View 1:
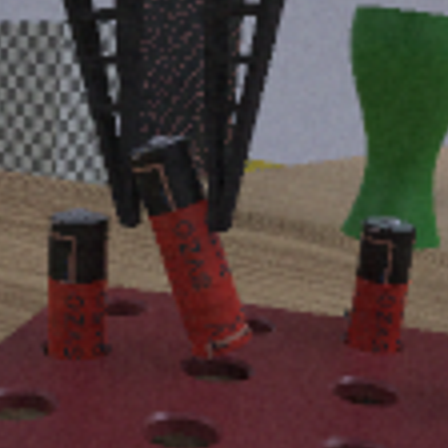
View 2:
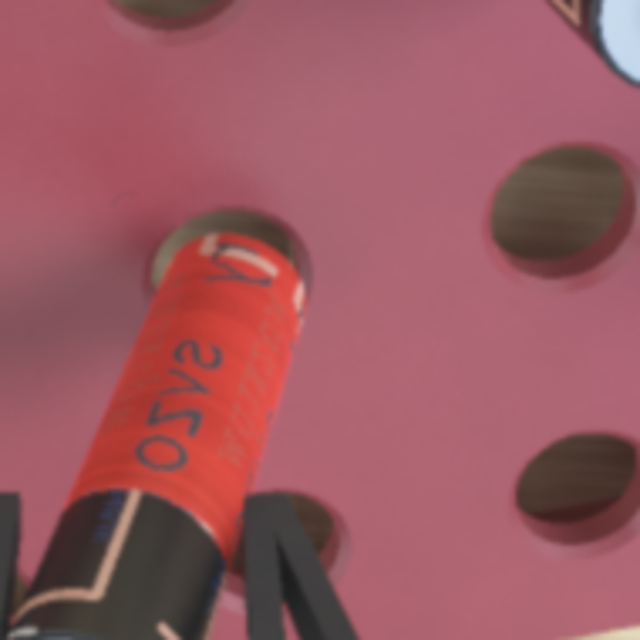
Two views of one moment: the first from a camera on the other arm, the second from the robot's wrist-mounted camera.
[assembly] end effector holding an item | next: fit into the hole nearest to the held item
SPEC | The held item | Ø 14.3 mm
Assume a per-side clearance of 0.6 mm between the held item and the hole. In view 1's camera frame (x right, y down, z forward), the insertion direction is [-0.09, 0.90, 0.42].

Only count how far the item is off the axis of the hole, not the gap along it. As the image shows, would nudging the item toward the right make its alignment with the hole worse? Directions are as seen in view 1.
Yes
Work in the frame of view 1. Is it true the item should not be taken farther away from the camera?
Yes
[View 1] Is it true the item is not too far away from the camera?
No
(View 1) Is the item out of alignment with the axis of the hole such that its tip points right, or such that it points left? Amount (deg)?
Right, 21°
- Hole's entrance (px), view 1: (217, 368)
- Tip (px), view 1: (222, 345)
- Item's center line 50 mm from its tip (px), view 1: (157, 144)
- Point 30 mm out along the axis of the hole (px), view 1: (227, 245)
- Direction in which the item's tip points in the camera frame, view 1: [0.28, 0.87, 0.41]
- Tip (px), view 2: (235, 291)
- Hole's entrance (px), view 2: (227, 282)
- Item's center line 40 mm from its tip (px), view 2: (124, 599)
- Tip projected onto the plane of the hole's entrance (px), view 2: (228, 265)
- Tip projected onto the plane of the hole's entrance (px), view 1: (220, 365)
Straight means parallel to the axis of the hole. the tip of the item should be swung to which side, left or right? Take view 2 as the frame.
left
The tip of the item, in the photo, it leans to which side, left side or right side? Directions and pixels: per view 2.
right
